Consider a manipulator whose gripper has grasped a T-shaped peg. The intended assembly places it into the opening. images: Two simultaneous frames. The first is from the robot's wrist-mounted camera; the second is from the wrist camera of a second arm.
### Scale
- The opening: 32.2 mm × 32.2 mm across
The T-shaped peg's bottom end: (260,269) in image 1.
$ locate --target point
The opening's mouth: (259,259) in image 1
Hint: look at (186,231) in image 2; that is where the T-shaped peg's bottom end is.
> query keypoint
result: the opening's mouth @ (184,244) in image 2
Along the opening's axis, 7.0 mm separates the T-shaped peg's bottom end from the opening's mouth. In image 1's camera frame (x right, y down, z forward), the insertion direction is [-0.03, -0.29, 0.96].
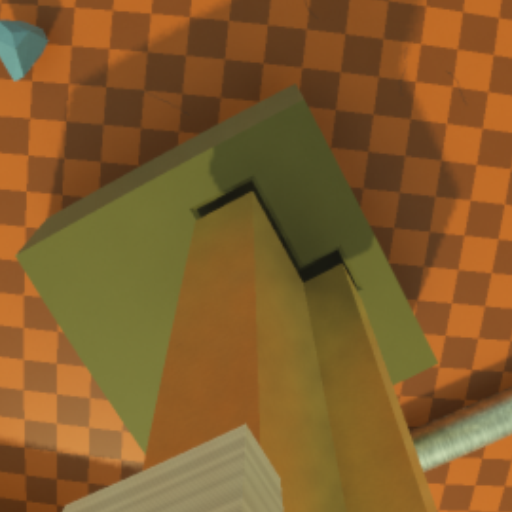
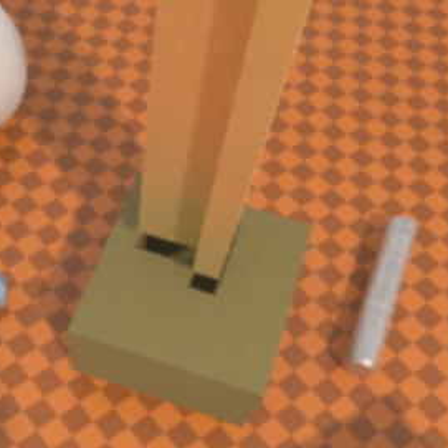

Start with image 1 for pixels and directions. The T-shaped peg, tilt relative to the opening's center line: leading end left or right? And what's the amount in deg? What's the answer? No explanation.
0°
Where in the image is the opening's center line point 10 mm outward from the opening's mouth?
(259,273)
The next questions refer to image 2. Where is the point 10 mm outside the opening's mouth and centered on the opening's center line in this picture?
(187,226)
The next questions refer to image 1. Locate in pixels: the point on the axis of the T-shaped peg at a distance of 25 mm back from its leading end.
(262,312)
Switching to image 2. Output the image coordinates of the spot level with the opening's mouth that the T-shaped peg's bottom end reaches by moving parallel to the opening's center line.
(184,243)
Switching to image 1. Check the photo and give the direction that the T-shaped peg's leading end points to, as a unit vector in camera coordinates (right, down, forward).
[-0.03, -0.29, 0.96]
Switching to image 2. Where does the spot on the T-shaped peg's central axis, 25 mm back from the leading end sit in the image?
(197,179)
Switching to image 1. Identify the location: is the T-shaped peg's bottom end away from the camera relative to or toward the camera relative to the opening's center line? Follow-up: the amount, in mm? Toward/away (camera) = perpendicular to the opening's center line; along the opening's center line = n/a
0.0 mm
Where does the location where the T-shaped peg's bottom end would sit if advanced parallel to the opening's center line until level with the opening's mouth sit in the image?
(259,258)
